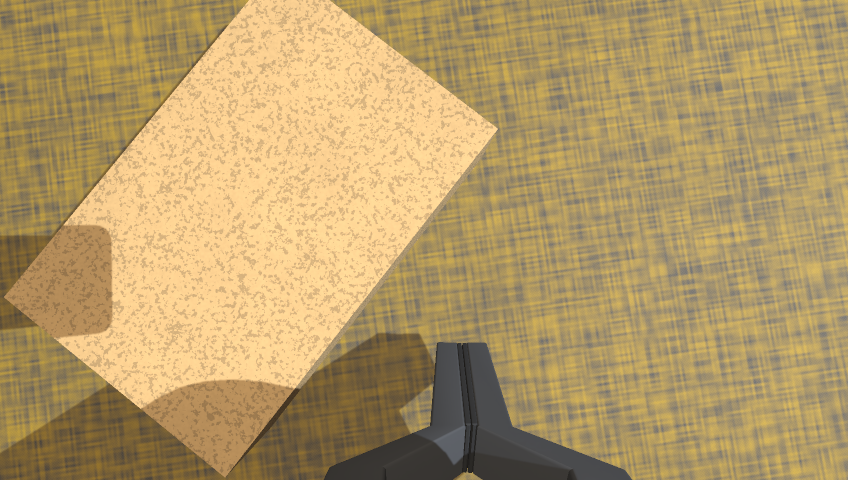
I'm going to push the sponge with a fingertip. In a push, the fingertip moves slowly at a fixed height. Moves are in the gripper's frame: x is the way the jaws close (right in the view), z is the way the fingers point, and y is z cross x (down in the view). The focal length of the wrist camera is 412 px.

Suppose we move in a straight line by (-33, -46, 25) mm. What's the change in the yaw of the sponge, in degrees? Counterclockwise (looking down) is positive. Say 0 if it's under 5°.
30
